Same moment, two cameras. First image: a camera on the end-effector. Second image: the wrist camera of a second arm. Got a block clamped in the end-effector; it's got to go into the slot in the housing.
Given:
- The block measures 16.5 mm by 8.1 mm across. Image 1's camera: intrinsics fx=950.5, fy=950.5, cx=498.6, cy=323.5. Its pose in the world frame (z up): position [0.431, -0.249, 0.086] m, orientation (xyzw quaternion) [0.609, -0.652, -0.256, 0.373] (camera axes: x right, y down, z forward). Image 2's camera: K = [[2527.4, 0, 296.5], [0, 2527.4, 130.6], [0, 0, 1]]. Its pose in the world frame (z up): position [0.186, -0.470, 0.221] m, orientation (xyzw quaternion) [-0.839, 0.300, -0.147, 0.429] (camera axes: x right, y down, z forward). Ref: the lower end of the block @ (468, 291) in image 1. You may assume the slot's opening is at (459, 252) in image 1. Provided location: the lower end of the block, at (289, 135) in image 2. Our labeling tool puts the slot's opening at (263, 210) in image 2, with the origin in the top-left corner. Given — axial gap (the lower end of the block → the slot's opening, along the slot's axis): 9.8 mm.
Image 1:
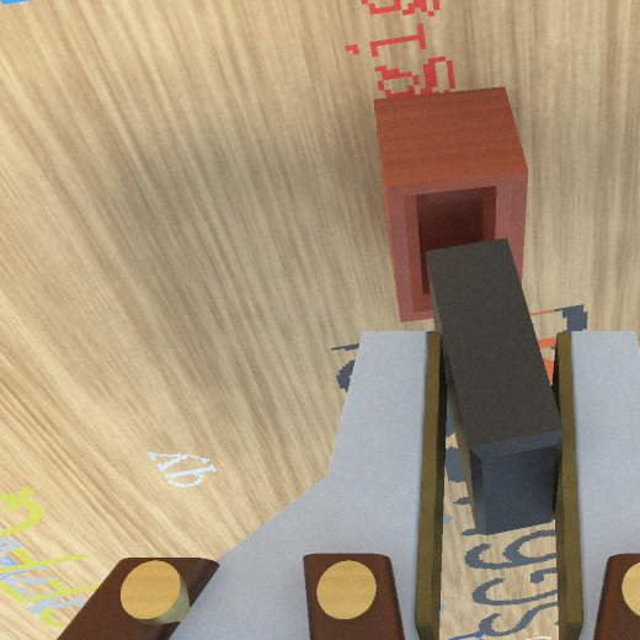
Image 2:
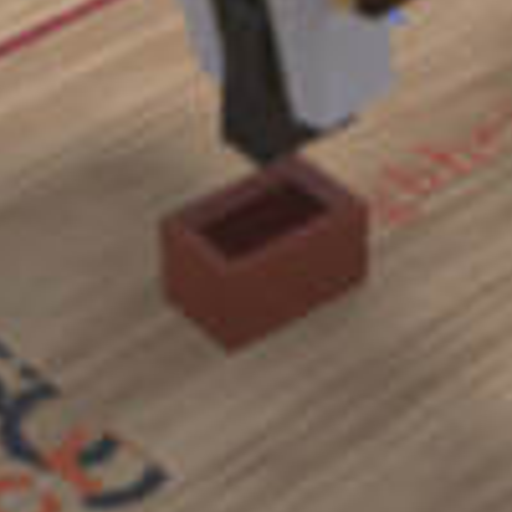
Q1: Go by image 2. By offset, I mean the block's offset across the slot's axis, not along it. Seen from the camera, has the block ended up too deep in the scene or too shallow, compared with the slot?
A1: Too deep
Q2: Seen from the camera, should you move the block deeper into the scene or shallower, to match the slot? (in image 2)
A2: Shallower
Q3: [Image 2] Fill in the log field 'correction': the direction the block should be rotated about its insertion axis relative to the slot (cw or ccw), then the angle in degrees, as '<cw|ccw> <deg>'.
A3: cw 2
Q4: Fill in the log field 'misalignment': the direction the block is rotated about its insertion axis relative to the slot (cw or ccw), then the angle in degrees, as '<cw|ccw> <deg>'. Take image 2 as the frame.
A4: ccw 2
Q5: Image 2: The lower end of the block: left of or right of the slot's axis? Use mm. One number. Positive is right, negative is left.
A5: 3.6
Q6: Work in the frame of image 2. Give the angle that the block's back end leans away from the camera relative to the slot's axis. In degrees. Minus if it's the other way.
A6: -1
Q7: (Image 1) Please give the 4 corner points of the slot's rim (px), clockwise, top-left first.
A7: (417, 204), (498, 194), (496, 294), (424, 303)
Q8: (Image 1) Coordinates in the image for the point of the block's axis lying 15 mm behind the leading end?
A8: (498, 409)
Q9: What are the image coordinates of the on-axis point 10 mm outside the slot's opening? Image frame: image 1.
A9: (473, 320)
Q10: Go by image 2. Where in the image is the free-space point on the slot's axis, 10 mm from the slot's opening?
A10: (262, 150)
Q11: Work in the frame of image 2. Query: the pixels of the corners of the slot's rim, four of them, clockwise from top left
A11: (191, 220), (293, 169), (334, 200), (232, 252)
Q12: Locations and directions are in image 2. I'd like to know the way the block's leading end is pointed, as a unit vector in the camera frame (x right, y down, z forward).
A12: [-0.02, 0.80, 0.60]
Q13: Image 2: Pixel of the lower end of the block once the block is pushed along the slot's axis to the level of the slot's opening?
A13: (289, 194)
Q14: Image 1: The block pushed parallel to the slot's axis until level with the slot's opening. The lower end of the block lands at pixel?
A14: (454, 224)
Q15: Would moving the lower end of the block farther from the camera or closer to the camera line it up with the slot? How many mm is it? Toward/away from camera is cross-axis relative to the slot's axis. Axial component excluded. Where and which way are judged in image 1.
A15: 4.9 mm farther
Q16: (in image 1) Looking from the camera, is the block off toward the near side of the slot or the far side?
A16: Near side
